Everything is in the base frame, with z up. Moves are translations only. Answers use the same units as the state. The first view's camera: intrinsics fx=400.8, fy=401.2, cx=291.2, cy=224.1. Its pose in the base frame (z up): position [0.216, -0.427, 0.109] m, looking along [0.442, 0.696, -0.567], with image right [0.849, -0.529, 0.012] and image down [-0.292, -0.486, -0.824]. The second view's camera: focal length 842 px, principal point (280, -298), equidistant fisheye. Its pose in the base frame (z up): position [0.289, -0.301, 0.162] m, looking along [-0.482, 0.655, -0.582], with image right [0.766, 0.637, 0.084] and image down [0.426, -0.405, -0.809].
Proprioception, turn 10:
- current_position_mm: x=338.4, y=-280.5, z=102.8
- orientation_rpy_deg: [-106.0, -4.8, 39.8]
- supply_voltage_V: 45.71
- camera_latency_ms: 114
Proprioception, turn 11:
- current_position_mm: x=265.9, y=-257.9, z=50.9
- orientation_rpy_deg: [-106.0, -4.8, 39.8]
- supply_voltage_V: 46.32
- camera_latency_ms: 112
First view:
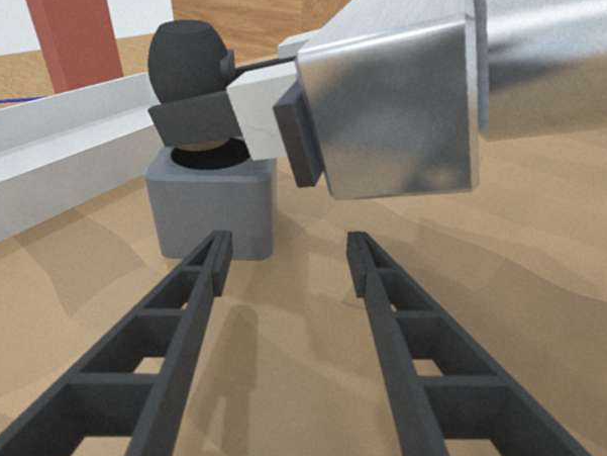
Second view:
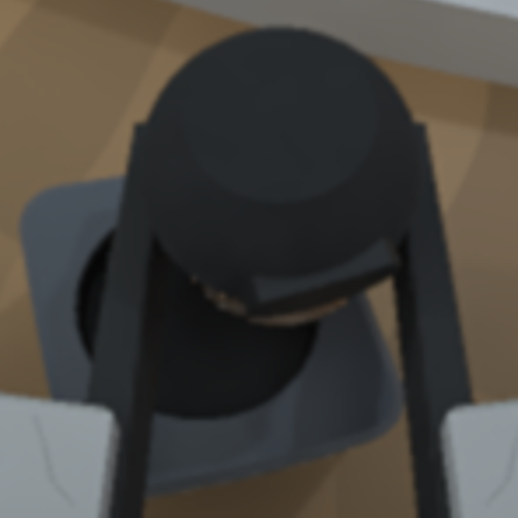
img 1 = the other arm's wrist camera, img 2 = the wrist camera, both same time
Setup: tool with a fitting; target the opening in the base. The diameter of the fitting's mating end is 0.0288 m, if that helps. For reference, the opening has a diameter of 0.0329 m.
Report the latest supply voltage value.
46.32 V

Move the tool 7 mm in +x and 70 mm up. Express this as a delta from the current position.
x=7.0, y=0.0, z=70.0
